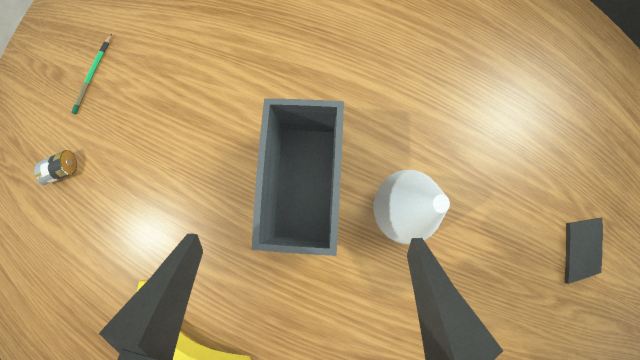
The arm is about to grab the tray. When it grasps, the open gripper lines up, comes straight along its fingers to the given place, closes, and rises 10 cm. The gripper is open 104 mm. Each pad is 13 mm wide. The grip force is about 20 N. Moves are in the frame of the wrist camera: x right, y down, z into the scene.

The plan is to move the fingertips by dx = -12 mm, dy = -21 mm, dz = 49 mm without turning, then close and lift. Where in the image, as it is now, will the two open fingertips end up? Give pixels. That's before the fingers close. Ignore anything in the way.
(211, 195) and (370, 198)

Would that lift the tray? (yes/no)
yes
